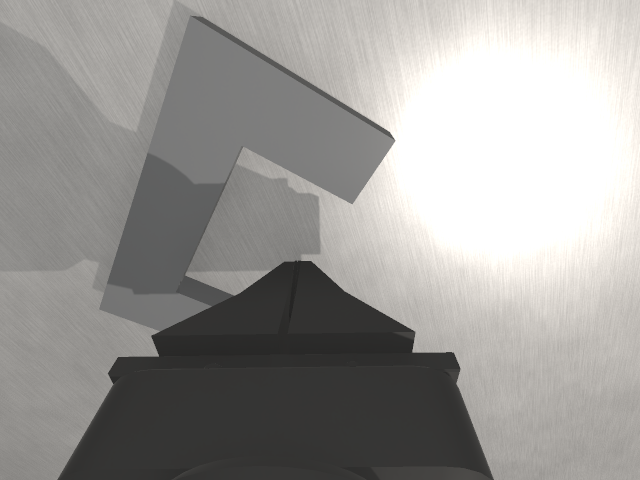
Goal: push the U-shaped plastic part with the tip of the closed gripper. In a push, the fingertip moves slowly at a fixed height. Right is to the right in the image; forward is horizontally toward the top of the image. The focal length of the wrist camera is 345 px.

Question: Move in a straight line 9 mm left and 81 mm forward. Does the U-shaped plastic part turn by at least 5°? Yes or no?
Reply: Yes

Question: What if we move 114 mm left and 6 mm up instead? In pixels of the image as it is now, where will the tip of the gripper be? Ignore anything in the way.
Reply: (5, 279)
